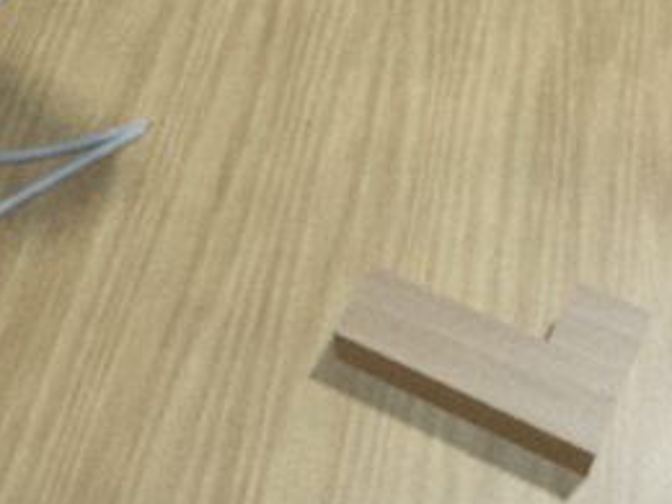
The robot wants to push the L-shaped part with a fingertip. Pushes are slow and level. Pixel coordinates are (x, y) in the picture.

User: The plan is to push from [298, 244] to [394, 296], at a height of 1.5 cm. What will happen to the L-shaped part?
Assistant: It slides along with almost no turn.

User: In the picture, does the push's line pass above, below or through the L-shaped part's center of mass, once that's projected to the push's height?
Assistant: Through it

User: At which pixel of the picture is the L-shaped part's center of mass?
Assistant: [503, 362]

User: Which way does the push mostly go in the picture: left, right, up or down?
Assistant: right
